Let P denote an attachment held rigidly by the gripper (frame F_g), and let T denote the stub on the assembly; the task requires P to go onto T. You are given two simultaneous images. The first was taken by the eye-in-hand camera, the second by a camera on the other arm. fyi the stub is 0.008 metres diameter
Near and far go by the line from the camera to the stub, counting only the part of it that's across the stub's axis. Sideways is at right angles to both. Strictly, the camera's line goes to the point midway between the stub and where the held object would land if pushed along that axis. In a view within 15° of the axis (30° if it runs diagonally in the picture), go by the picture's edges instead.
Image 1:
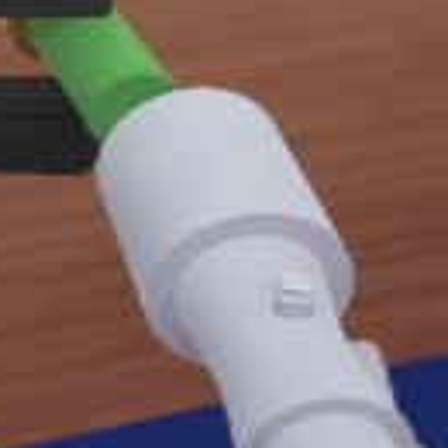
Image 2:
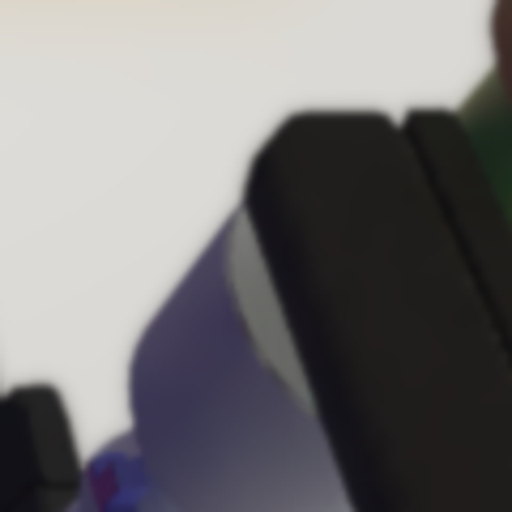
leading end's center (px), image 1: (186, 160)
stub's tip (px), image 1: (137, 115)
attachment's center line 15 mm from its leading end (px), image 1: (242, 279)
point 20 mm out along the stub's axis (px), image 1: (226, 240)
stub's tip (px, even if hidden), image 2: (437, 284)
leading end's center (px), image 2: (366, 301)
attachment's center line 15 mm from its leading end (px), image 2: (262, 415)
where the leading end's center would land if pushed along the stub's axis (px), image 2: (415, 248)
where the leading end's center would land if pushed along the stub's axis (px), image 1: (155, 118)

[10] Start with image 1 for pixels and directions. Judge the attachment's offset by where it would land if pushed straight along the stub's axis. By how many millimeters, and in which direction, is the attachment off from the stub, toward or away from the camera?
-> 1 mm away from the camera

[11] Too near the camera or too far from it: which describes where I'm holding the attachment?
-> Too far from it.

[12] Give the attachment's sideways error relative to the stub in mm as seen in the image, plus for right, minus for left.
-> +1 mm

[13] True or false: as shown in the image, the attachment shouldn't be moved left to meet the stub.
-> False

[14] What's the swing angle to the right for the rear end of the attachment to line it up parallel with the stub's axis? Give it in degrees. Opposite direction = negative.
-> 7

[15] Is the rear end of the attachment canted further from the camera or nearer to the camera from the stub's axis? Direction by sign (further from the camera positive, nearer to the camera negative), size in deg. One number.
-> 2

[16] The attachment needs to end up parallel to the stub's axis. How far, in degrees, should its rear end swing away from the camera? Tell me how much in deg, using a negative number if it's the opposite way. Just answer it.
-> -2
